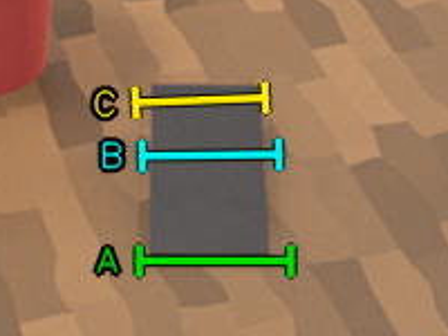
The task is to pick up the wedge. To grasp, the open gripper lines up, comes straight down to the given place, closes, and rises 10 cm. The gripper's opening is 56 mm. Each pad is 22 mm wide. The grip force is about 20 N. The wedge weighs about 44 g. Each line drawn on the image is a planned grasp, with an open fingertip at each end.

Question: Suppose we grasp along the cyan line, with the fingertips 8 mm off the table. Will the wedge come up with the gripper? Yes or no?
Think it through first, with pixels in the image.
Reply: Open fingertips: (142, 156) and (278, 154)
Way in: clear.
The fingers overlap it by 10 mm from their tips.
Width at the pads: 45 mm
Once gripped, the pads press on it head-on.
Weight: about 44 g
Center of mass: (206, 157), 1 mm horizontally from the middle of where it's gripped
The pads can hold that.
Answer: Yes
